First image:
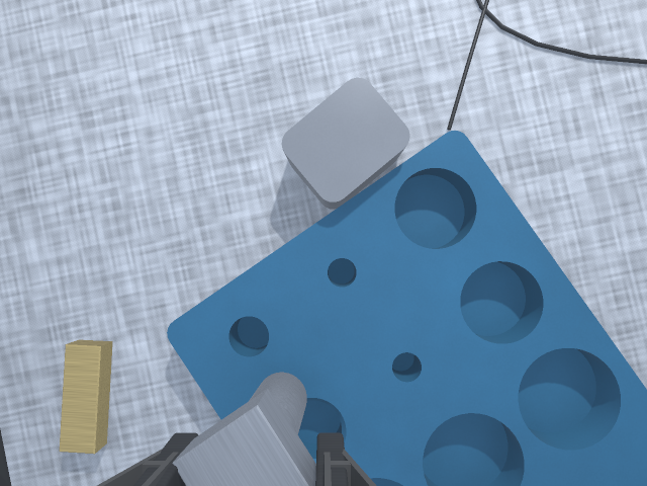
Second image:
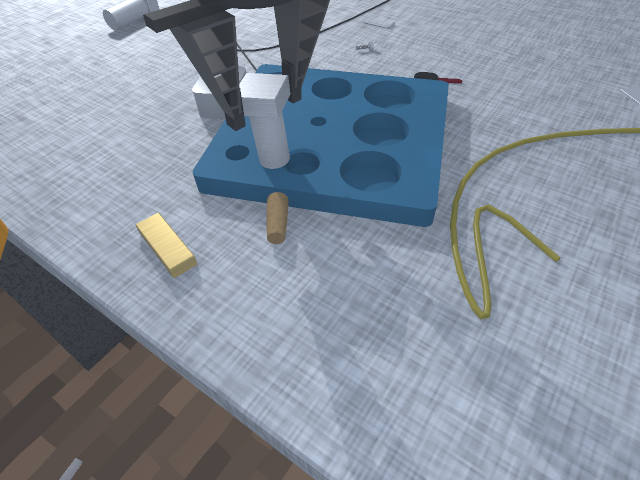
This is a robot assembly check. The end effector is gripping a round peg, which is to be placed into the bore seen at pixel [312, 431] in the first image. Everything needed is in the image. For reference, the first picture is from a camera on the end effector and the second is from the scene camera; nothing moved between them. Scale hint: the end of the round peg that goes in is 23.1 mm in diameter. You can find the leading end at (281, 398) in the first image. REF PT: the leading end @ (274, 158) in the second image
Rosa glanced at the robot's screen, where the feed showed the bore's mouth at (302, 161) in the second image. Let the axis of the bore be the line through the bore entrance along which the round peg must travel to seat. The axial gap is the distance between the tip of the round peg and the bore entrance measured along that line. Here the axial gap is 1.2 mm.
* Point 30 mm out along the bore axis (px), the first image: (308, 473)
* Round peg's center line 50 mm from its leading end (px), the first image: (252, 459)
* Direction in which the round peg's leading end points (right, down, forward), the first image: [0.06, 0.06, 1.00]
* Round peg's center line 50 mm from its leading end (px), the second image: (262, 100)
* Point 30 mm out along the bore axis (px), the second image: (299, 127)
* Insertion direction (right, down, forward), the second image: [0.03, 0.65, 0.76]
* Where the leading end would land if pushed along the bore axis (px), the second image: (274, 160)
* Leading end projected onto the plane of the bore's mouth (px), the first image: (282, 396)
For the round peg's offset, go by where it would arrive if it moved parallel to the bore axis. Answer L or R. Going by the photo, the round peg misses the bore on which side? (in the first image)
L
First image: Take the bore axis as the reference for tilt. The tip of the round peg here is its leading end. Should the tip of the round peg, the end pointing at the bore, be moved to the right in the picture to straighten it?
No
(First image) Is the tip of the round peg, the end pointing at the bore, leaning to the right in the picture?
Yes
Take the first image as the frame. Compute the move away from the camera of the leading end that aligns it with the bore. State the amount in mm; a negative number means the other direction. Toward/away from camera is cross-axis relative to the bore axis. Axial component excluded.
12.2
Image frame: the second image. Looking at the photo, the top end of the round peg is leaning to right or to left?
left
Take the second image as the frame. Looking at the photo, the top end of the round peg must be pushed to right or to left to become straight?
right
